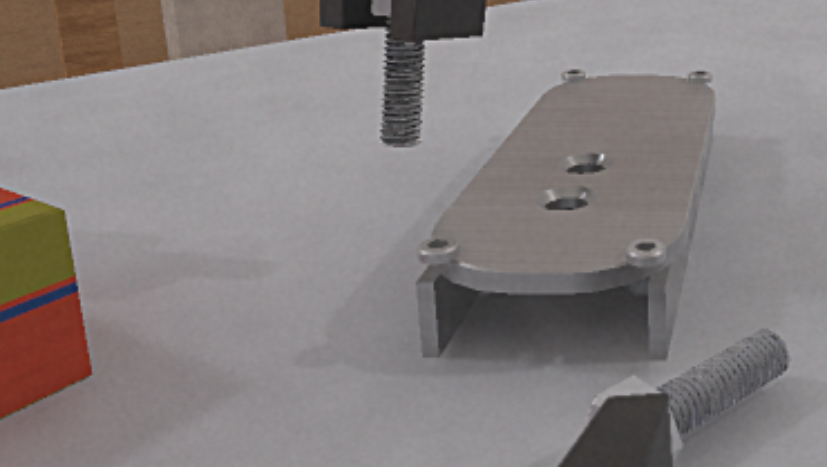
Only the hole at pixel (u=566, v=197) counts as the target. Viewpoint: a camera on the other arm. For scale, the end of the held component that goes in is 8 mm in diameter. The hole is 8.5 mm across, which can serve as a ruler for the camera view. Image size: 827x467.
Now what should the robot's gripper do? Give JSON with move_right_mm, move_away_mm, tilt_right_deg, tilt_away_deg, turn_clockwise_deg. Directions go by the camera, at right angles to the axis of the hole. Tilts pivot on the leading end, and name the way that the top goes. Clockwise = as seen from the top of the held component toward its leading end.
{"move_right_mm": 30.8, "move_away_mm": -16.3, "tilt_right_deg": -6, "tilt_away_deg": -6, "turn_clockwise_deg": 0}
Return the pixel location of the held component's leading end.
(400, 143)
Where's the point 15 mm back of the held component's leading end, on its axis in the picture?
(403, 70)
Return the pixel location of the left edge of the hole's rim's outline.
(544, 200)
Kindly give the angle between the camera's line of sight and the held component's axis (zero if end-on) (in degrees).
77.0°
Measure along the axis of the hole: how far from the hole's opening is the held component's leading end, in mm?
9 mm
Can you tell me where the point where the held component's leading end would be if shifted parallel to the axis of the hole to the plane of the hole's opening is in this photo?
(403, 184)
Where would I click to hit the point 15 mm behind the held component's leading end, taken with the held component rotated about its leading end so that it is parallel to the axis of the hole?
(394, 72)
